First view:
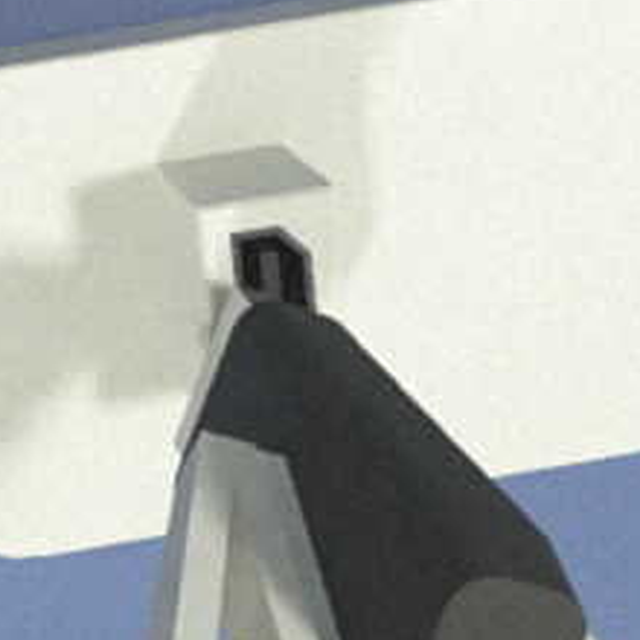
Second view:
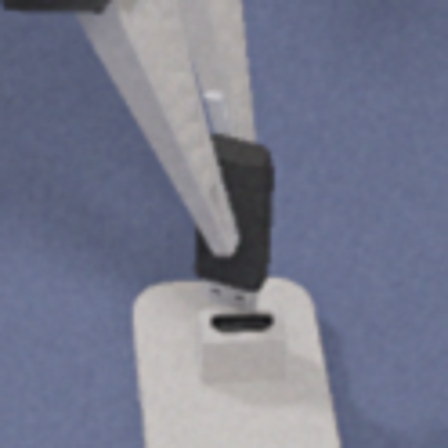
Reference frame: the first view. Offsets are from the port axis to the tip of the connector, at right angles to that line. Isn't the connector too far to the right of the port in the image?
No

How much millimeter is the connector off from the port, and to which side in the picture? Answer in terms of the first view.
4.8 mm to the left

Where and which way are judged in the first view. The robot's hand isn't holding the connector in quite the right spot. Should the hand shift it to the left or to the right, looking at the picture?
It should shift it to the right.

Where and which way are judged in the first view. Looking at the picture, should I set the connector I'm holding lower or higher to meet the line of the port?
higher

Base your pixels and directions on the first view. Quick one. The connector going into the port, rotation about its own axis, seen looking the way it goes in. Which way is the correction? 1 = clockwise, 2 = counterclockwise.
2
